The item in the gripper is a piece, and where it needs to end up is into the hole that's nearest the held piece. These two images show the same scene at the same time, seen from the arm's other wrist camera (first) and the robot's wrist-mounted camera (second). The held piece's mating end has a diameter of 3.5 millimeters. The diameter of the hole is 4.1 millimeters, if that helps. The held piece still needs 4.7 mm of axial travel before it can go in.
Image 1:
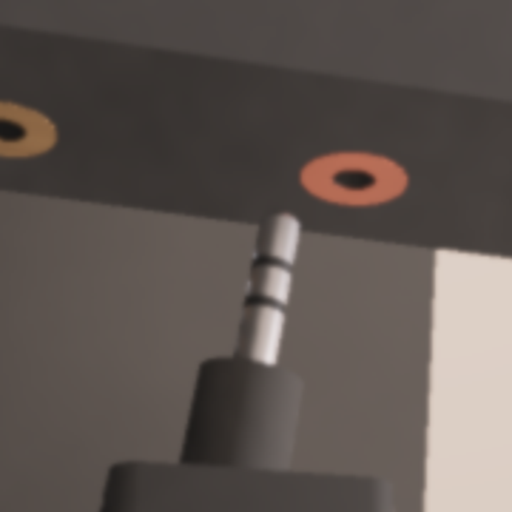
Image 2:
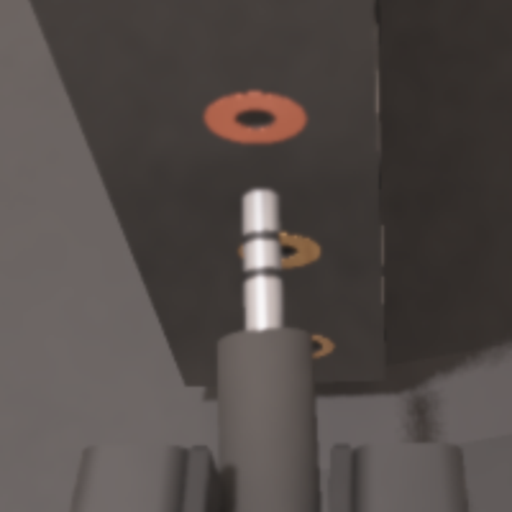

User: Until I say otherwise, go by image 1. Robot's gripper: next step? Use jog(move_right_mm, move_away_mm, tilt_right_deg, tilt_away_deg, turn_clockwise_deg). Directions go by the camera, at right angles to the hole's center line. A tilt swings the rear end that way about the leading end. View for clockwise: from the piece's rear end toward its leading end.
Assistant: jog(6.3, 0.9, 6, -2, 0)
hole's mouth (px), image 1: (353, 179)
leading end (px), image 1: (280, 218)
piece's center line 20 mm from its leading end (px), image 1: (236, 451)
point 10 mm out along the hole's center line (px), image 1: (348, 284)
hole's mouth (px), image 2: (255, 118)
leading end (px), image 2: (260, 193)
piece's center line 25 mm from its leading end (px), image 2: (269, 470)
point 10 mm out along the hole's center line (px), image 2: (251, 217)
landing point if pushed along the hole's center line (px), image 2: (262, 149)
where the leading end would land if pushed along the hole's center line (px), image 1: (284, 170)
